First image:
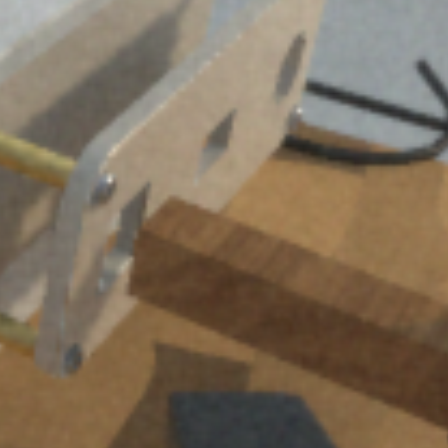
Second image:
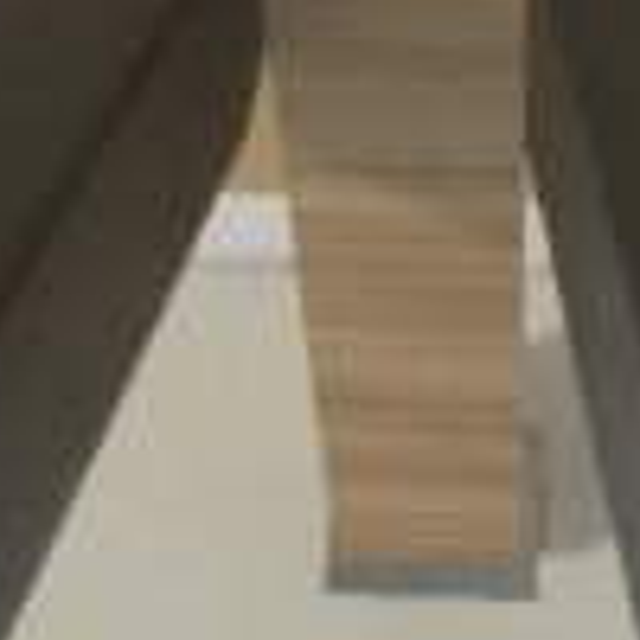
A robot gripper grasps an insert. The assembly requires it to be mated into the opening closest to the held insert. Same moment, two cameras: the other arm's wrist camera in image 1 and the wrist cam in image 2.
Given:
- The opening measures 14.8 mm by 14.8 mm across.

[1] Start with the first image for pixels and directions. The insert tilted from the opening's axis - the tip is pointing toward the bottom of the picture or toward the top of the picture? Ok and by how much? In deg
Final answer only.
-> 0°

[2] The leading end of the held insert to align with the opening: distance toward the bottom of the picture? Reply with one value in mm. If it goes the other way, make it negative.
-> 0.7
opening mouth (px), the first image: (124,239)
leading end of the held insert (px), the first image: (148,244)
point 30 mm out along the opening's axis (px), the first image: (290,306)
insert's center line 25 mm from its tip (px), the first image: (287,301)
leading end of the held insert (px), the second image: (431,485)
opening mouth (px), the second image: (437,503)
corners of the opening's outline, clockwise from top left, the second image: (344,417), (538,422), (536,592), (331,587)
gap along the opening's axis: 4.3 mm
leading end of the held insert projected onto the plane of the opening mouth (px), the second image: (433,511)
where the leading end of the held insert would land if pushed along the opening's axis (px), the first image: (125,234)
